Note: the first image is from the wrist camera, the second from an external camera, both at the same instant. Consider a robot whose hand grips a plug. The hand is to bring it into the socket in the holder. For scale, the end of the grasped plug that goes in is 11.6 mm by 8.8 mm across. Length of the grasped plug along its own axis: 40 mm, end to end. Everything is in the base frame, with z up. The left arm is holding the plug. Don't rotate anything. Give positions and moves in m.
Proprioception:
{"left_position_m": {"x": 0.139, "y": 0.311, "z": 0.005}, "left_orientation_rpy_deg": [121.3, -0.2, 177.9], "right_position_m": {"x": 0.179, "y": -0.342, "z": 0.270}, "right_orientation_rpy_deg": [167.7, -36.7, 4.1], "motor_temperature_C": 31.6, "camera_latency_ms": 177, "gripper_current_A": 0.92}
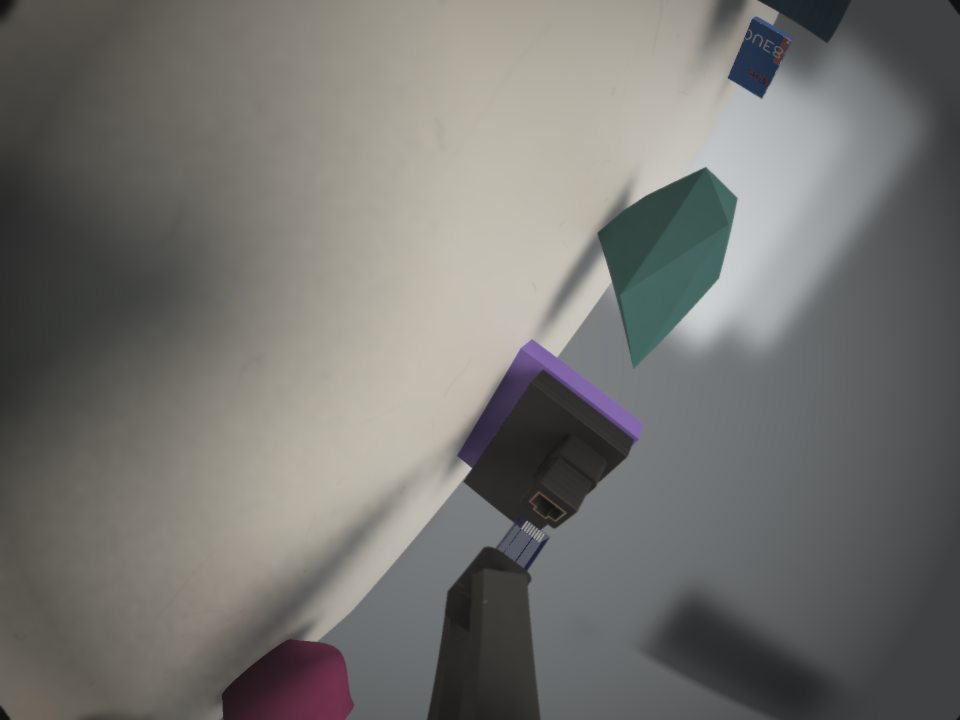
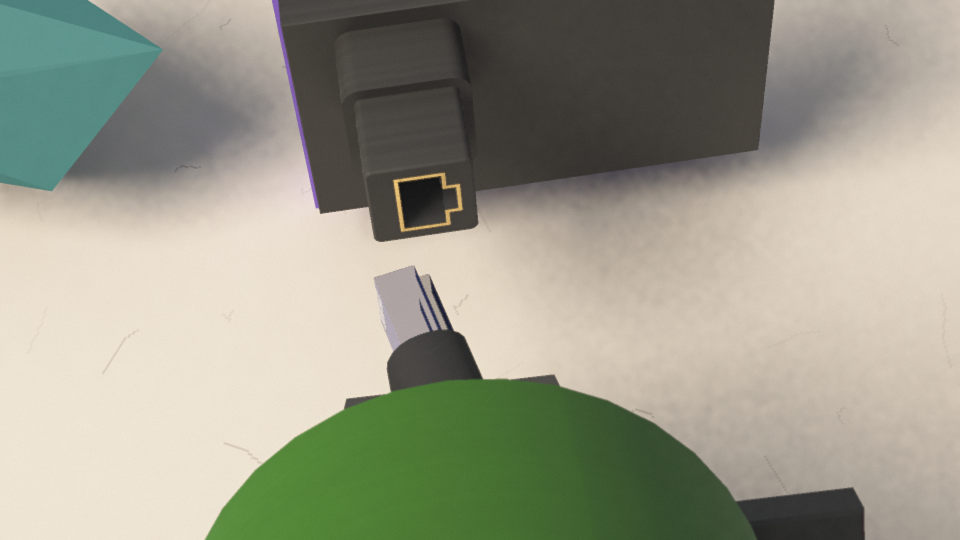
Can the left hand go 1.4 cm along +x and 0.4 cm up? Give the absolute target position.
{"x": 0.153, "y": 0.311, "z": 0.009}
